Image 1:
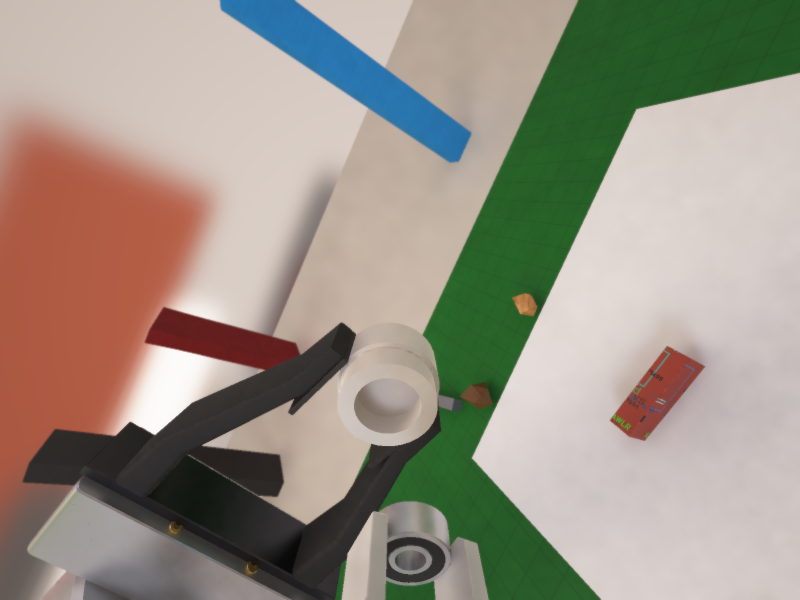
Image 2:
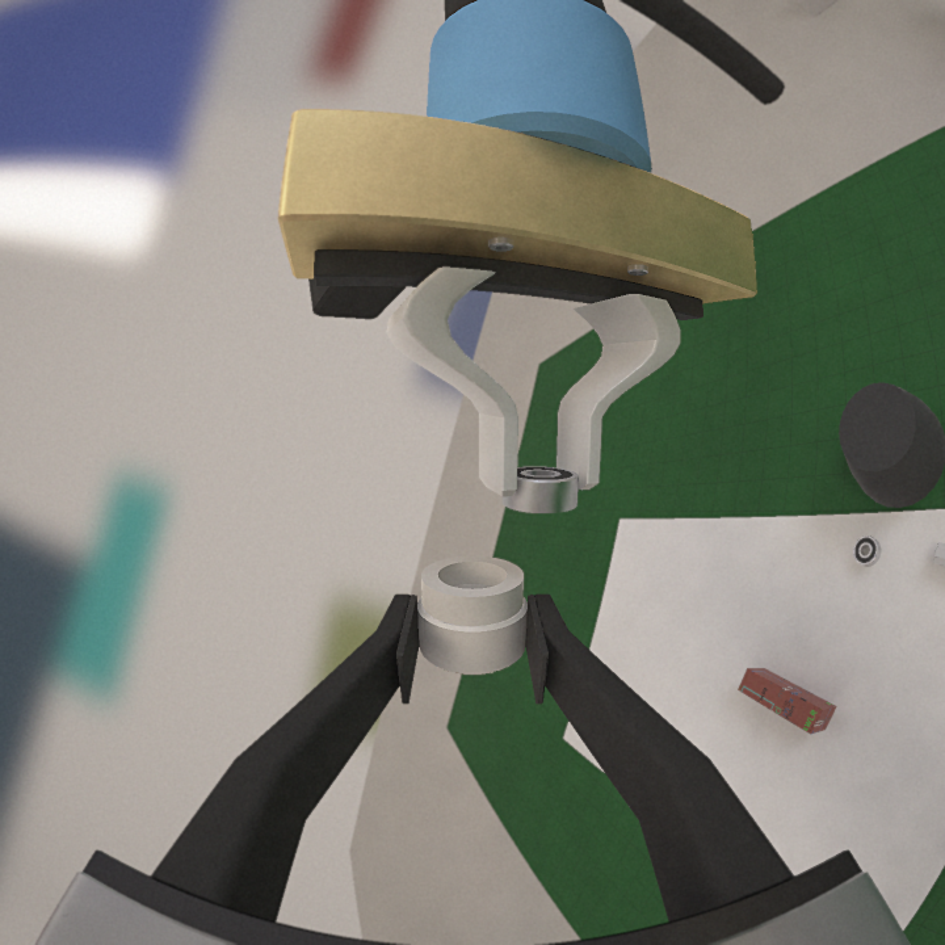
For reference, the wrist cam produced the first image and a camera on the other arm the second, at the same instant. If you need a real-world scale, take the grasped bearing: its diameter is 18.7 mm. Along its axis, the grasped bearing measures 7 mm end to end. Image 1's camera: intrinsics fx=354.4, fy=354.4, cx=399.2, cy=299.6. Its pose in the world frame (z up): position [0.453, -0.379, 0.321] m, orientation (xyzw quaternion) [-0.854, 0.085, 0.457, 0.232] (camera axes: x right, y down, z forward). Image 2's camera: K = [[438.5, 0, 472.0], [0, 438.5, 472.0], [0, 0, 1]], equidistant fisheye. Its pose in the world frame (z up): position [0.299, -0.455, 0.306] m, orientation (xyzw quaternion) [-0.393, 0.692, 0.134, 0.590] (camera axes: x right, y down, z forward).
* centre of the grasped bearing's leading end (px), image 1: [409, 528]
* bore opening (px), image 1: [387, 406]
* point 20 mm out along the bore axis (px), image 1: [385, 461]
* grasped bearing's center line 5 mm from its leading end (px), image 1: [410, 549]
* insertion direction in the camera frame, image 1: [0.00, -0.36, 0.93]
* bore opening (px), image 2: [472, 574]
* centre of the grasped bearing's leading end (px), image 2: [539, 502]
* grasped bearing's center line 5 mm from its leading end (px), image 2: [540, 483]
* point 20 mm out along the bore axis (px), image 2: [472, 505]
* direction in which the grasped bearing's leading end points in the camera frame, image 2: [0.00, 0.98, 0.19]
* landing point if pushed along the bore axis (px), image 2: [535, 587]
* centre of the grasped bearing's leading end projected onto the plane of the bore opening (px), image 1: [407, 455]
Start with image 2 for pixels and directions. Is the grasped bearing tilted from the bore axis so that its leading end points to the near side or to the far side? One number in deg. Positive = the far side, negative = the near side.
1
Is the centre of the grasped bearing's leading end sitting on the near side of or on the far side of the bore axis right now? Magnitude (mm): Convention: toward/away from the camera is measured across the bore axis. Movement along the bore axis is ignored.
8.1 mm to the near side
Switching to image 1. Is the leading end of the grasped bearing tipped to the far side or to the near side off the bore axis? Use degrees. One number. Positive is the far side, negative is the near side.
-1
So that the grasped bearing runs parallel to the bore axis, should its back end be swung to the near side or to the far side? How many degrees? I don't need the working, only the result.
1° to the near side
